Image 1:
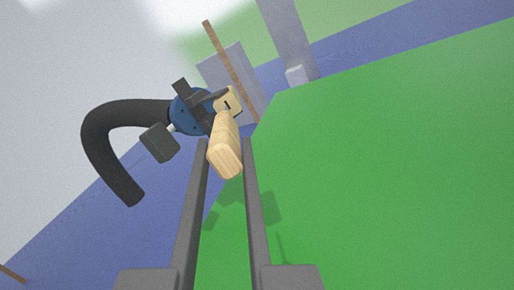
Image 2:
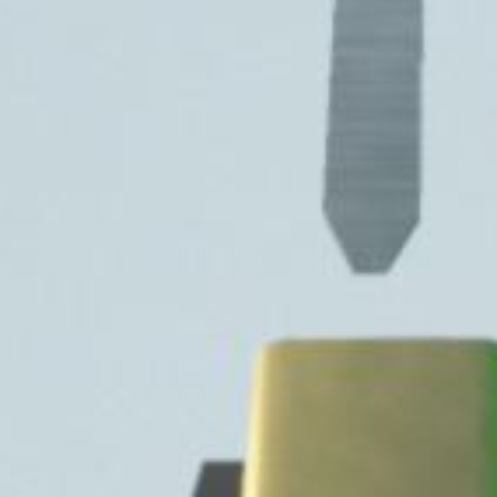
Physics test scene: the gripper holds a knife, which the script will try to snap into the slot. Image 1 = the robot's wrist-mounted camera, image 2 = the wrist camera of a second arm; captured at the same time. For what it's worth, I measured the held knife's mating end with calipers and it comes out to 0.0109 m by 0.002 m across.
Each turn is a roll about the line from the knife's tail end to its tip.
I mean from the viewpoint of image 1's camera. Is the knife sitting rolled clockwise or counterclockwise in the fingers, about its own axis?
counterclockwise

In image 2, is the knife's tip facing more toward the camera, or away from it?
toward

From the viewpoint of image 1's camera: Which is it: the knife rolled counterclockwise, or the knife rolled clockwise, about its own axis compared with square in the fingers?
counterclockwise

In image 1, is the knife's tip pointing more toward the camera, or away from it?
away

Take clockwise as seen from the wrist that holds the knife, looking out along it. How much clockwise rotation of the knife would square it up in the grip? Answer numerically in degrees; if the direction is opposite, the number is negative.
+31
